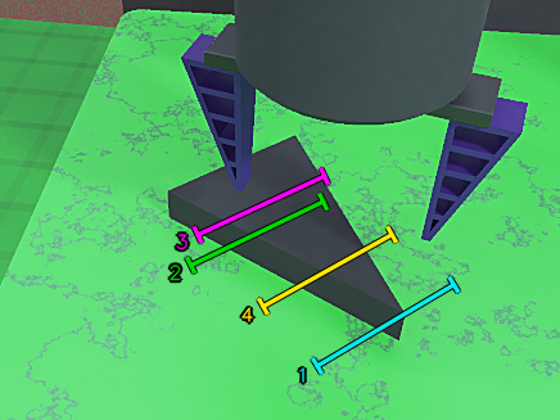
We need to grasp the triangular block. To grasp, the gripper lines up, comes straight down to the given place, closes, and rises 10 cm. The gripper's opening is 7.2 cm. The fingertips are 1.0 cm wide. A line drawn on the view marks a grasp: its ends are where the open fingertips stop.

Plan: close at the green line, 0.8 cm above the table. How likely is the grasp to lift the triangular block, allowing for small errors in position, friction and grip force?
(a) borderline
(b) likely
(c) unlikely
c
